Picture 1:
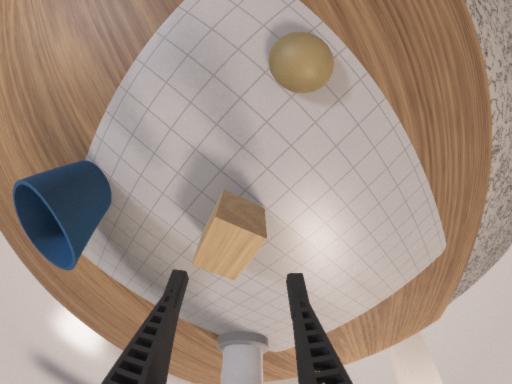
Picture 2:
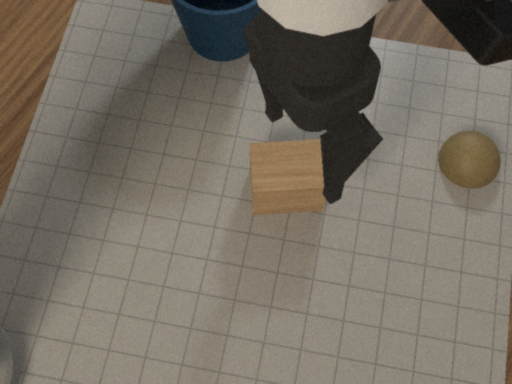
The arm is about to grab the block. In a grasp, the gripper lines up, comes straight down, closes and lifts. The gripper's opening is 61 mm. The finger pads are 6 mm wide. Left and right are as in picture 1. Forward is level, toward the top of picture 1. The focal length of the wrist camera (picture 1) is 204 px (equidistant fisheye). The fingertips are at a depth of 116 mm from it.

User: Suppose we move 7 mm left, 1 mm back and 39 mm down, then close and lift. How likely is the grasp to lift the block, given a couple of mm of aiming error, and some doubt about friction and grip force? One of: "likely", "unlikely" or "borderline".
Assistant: likely

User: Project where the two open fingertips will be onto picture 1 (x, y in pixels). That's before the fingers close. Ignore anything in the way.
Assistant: [192, 237] and [270, 239]

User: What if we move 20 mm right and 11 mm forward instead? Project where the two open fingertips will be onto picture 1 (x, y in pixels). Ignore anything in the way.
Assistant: [216, 265] and [320, 264]

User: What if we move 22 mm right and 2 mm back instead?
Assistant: [222, 279] and [320, 277]

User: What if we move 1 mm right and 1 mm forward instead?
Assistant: [189, 274] and [288, 276]

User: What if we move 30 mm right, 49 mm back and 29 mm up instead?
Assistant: [238, 348] and [324, 343]

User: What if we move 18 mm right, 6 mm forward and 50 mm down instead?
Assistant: [224, 223] and [301, 223]

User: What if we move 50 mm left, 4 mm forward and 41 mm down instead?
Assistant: [144, 227] and [213, 231]

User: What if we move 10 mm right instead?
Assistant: [203, 276] and [302, 276]
